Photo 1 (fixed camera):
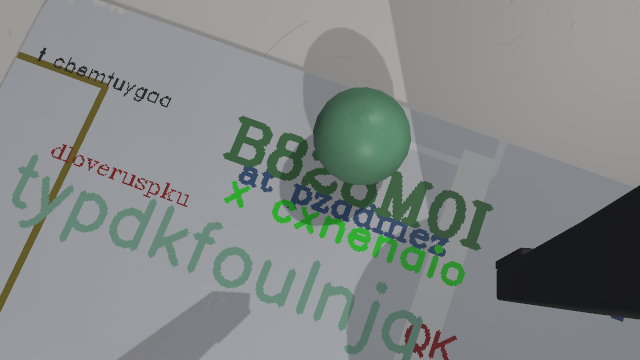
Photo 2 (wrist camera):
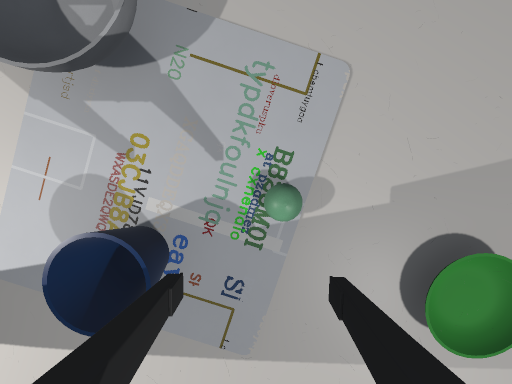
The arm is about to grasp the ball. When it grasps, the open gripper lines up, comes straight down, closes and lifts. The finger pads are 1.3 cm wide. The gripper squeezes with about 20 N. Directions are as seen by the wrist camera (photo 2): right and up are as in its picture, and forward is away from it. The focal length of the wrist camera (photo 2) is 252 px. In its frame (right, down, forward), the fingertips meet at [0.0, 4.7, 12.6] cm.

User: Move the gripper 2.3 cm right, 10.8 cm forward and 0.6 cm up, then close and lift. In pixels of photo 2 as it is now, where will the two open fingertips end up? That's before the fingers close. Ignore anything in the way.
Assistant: [241, 235] and [319, 237]

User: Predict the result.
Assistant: The fingers miss it, and close on air.

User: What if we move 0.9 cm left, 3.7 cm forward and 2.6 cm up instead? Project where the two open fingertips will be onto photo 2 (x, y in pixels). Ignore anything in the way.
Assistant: [186, 224] and [299, 226]

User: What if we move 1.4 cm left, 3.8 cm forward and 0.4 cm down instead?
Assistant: [179, 269] and [291, 271]

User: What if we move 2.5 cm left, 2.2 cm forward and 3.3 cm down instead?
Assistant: [151, 327] and [275, 330]

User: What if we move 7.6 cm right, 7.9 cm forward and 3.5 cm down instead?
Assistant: [303, 291] and [393, 293]
